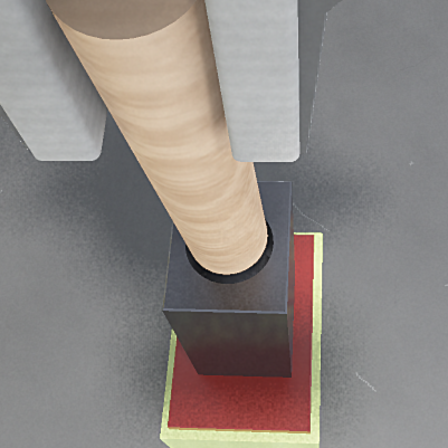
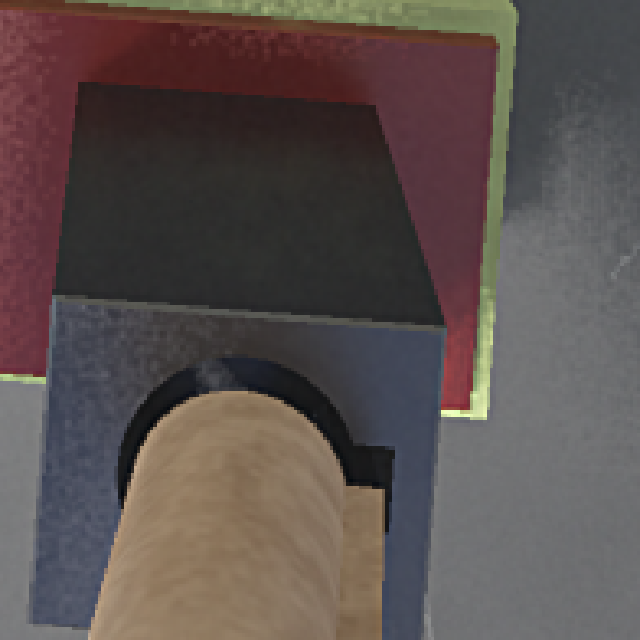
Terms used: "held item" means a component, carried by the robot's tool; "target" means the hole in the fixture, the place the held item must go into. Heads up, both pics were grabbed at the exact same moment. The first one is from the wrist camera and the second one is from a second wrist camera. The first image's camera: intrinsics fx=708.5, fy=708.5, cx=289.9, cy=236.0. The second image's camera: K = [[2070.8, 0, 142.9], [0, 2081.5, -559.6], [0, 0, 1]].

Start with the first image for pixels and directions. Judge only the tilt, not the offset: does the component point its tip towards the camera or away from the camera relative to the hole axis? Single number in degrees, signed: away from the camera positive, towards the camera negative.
6.3

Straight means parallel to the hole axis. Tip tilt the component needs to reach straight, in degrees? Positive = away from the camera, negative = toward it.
-6.3°

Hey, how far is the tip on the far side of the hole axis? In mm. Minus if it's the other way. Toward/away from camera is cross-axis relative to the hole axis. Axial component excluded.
0

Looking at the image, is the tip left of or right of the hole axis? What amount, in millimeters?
0 mm

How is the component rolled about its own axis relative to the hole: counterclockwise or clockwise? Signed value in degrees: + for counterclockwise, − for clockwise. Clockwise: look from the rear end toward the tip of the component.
0.9
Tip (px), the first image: (227, 236)
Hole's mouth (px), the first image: (229, 242)
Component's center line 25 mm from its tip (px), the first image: (212, 194)
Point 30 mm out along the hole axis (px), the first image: (213, 176)
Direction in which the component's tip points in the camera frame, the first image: [0.04, 0.31, 0.95]
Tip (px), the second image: (238, 500)
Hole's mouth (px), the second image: (237, 477)
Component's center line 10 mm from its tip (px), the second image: (228, 564)
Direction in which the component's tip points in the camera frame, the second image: [0.12, 0.02, 0.99]
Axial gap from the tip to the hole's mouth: 4 mm
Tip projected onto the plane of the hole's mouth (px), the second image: (237, 478)
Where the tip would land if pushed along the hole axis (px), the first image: (229, 242)
